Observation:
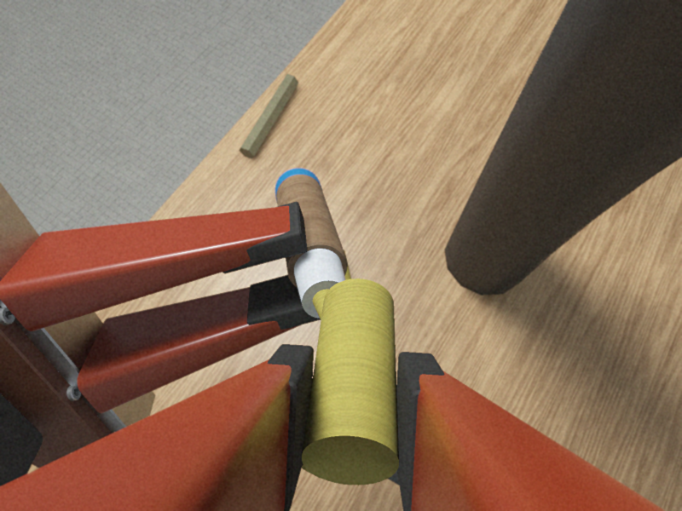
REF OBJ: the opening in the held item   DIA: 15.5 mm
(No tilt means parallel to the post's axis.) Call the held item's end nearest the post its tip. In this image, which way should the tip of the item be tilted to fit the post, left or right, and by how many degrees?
Left, 15 degrees
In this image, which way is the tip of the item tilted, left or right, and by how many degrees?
Right, 15 degrees
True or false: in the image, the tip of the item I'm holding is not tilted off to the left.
True
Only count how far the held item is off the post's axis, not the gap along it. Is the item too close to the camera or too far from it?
Too close
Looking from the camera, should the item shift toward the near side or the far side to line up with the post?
Far side
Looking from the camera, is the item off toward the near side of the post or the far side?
Near side
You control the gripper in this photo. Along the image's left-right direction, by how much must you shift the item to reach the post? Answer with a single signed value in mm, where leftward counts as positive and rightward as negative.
+8.0 mm
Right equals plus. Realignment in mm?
-8.0 mm
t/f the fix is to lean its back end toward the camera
true
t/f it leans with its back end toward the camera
false
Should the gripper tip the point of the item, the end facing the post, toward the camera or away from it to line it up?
Away from it
